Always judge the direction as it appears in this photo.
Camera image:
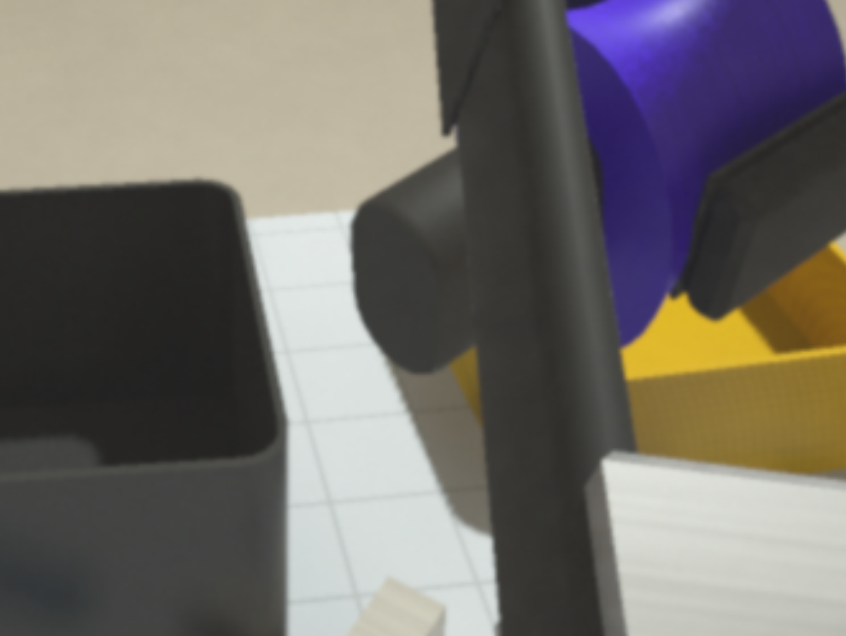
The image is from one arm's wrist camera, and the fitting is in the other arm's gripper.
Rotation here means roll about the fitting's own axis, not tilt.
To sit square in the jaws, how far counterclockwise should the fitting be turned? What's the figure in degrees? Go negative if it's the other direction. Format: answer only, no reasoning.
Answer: -15
